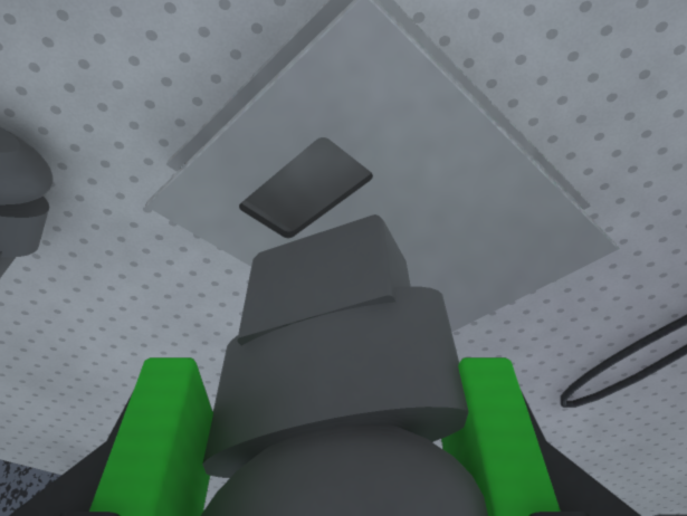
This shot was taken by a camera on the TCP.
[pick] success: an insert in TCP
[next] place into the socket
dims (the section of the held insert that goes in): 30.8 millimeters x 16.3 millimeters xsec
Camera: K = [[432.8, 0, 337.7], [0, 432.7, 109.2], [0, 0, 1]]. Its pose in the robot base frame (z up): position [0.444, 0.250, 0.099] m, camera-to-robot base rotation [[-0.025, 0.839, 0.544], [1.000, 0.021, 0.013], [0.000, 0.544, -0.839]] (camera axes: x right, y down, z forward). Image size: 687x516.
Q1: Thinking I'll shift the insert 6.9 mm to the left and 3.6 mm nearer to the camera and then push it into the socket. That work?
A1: Not yet. Roll the insert 21 degrees anticlockwise, as seen from its tail end. Then make that move, and push it straight in.
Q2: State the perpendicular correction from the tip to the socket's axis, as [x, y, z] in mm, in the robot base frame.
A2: [-3.9, -6.7, 0.0]
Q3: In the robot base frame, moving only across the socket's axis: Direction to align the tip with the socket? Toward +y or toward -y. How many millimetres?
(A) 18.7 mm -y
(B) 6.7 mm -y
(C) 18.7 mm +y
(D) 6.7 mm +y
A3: B
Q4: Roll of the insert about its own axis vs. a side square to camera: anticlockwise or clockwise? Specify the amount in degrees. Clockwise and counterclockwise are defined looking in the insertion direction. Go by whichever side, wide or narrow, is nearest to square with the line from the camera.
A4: Anticlockwise, 25 degrees
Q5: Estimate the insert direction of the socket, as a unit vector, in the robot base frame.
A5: [0.00, 0.00, -1.00]
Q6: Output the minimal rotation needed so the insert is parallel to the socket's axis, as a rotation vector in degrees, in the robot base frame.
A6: [1, 2, 0]
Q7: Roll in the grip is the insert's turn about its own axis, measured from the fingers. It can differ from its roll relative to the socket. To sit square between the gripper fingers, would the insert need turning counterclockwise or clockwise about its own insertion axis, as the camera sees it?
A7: Clockwise
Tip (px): [329, 256]
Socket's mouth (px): [304, 192]
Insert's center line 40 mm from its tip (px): [328, 478]
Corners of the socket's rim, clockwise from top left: [235, 207], [322, 134], [376, 176], [288, 240]
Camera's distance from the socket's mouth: 11.1 cm
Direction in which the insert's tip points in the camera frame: [-0.01, -0.52, 0.85]
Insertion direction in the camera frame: [0.00, -0.54, 0.84]
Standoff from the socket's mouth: 16.1 mm
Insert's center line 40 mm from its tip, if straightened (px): [325, 481]
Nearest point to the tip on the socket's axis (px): [299, 243]
